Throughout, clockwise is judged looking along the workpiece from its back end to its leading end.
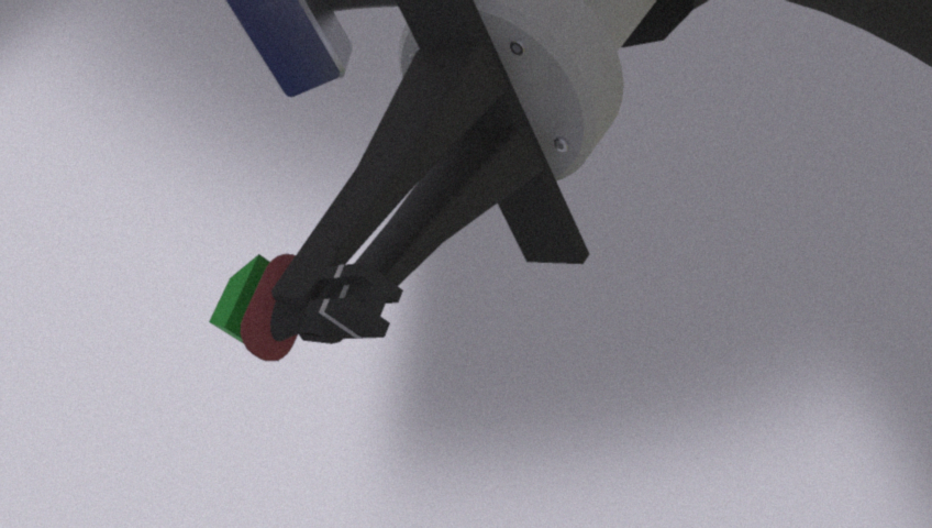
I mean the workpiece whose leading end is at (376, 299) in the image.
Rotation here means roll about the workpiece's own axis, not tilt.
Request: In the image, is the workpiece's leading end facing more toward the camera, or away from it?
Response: Toward
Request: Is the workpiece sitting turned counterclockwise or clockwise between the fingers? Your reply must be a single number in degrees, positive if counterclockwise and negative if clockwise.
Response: -18
